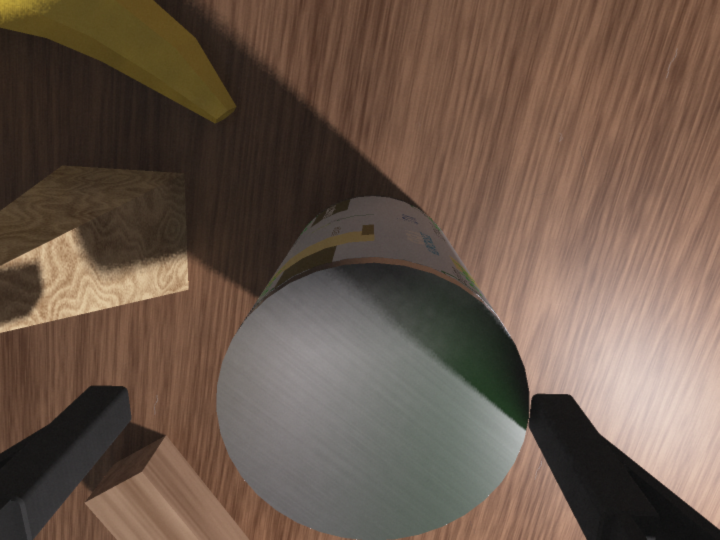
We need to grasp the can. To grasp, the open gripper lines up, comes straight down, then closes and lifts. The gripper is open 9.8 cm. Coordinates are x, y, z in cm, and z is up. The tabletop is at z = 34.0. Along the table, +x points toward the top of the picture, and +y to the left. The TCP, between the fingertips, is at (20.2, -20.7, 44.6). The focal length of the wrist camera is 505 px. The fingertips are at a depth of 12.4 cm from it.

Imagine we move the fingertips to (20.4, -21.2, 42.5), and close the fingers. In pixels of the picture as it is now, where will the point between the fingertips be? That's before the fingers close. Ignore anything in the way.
(351, 361)

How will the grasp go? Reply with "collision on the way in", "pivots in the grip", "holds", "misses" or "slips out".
holds
